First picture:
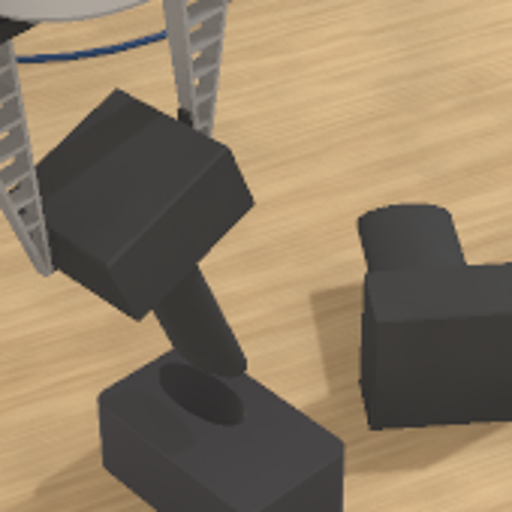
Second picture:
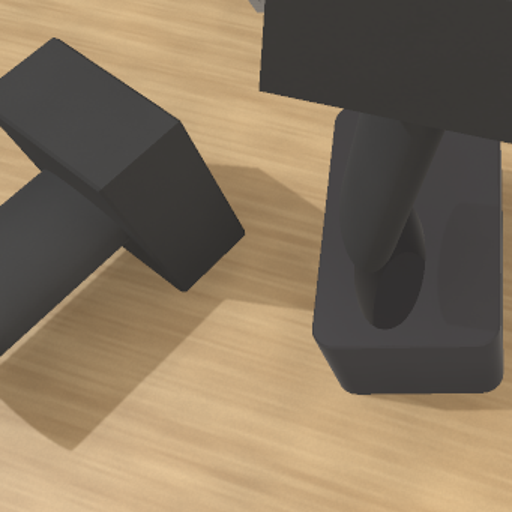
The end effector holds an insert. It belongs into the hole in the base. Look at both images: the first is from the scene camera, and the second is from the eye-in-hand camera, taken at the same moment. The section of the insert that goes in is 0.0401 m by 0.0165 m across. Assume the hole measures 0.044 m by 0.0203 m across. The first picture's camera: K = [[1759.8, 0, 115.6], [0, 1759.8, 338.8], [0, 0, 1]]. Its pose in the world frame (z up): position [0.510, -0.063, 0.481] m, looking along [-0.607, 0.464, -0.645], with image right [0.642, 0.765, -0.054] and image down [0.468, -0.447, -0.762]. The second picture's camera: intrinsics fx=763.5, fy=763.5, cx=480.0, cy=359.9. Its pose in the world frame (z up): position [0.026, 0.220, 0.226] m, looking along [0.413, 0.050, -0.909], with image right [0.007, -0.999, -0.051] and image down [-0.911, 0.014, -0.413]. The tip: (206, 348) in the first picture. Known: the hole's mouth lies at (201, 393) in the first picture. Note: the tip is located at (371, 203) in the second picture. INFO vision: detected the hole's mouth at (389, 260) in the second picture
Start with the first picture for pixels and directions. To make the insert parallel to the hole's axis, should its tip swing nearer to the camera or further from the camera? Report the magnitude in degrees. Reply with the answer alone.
nearer, 12°
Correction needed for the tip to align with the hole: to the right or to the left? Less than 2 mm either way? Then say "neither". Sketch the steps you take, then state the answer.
Tip at (206, 348), hole at (201, 393)
Gap along the axis ≈ 23.3 mm
Pushed straight in, it lands at (208, 396)
Its miss has a component of 6.9 px to the right
Scale that way ≈ 2.69 px/mm
Offset = 6.9 / 2.69 = 2.6 mm
=> left
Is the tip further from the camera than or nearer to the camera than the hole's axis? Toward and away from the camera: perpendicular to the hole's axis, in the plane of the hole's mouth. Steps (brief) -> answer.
The first picture: tip at (206, 348), hole at (201, 393)
The second picture: tip at (371, 203), hole at (389, 260)
Let g be the gap along the axis, d the offset away from the first picture's camera, and s the offset to the right in the first picture
s ≈ 2.6 mm
In the first picture it looks 16.4 mm out along the axis: 0.74 g + 0.67 d = 16.4
In the second picture it looks 15.2 mm out along the axis: 0.55 g - 0.44 d + 0.71 s = 15.2
Solving: g = 23.3 mm, d = -1.2 mm
=> nearer
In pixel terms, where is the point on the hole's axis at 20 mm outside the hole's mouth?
(199, 353)
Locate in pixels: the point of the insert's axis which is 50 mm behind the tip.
(161, 264)
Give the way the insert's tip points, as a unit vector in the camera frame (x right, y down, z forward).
[0.35, 0.58, 0.74]
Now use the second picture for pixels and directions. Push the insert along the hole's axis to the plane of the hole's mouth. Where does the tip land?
(386, 252)
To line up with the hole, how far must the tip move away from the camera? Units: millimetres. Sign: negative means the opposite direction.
-2.9
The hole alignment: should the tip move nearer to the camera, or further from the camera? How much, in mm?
nearer, 2.9 mm
